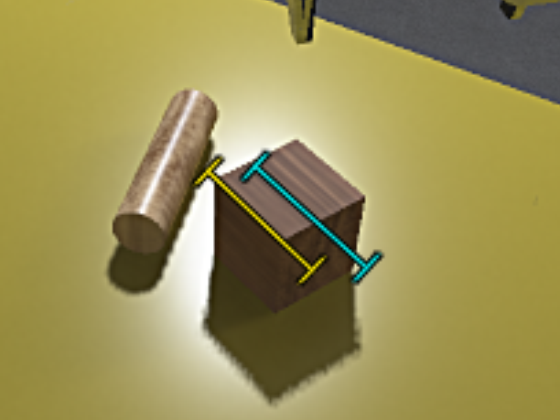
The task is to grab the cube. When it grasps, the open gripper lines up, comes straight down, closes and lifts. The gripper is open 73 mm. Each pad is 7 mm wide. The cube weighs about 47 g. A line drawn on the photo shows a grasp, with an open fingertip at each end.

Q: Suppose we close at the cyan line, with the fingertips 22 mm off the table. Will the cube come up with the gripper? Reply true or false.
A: true
